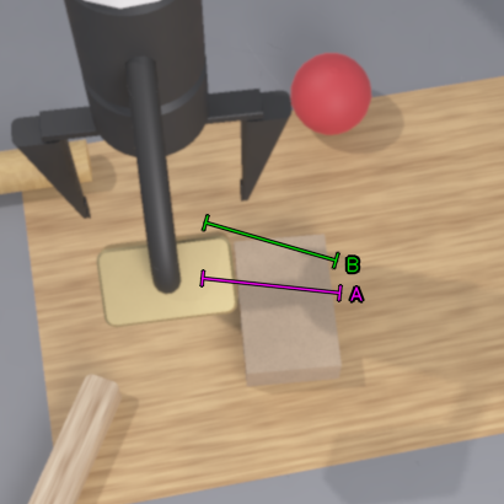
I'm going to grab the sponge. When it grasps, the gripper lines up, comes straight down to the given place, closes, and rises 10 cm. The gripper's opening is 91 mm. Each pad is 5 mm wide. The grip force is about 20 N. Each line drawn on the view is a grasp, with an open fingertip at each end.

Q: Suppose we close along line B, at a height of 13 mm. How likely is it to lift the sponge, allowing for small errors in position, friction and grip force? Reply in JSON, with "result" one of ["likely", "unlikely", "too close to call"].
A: {"result": "unlikely"}
